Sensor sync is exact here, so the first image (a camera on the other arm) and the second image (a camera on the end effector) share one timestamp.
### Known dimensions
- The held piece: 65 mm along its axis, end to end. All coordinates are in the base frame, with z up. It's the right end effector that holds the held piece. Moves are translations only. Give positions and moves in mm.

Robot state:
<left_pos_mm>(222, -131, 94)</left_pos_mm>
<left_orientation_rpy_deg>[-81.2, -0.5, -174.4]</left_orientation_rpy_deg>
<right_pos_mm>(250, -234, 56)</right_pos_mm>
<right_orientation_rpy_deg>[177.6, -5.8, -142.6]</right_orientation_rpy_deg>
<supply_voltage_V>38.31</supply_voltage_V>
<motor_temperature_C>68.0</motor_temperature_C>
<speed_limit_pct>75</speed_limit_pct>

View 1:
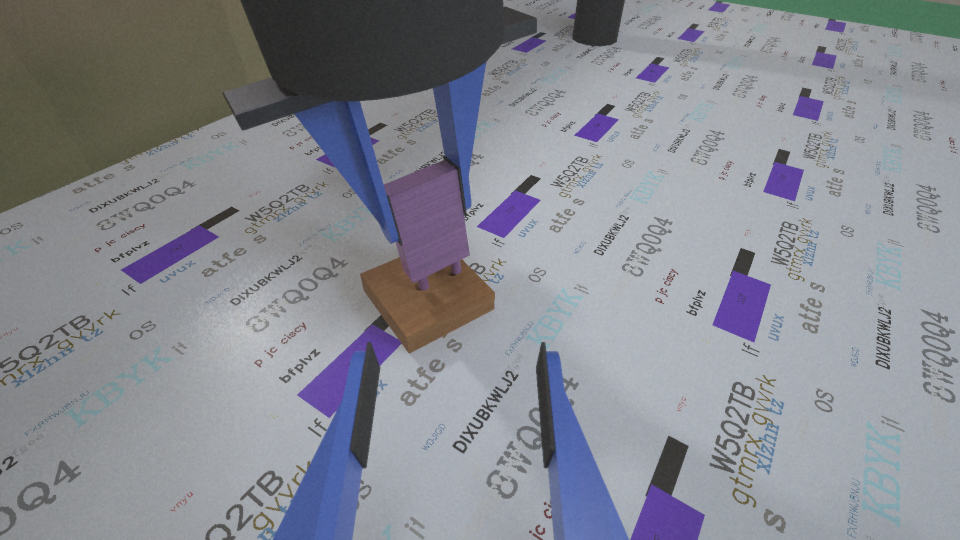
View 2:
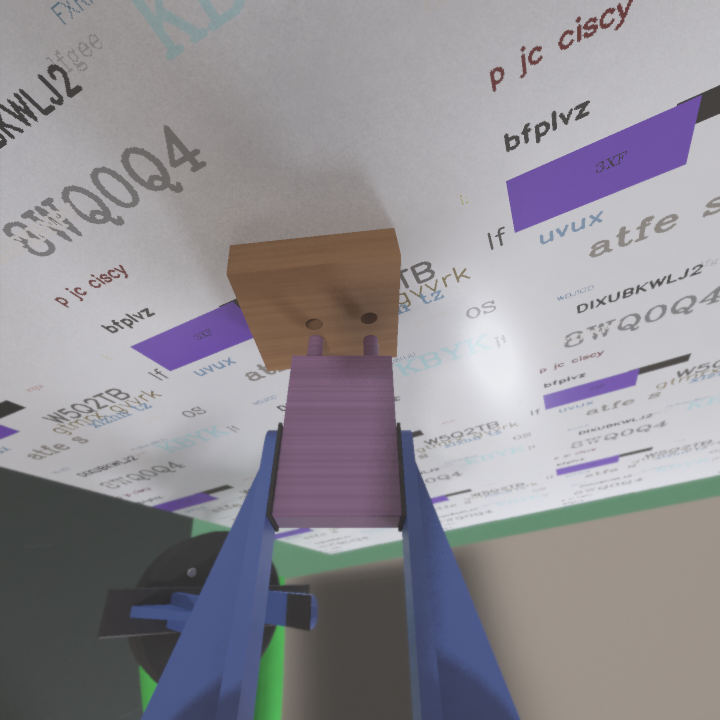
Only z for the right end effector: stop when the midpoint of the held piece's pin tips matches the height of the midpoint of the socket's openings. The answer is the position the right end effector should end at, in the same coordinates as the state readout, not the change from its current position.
(250, -234, 52)
